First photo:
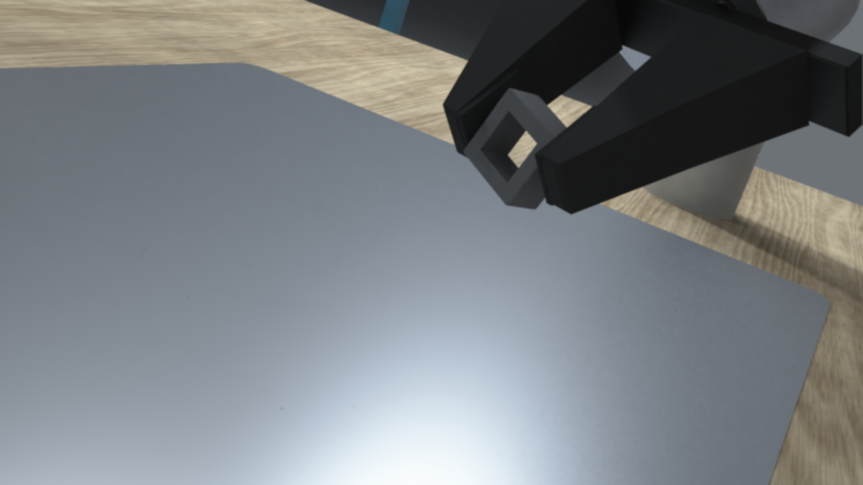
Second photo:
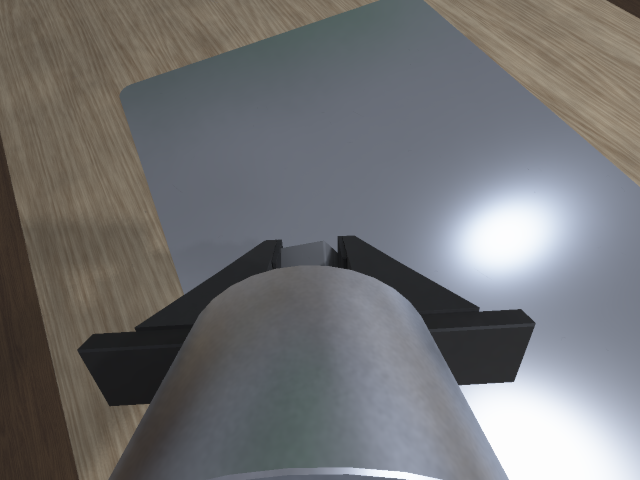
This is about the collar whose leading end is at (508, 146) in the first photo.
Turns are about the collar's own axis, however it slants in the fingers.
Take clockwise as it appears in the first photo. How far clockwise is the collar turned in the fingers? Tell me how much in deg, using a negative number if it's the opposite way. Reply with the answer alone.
19
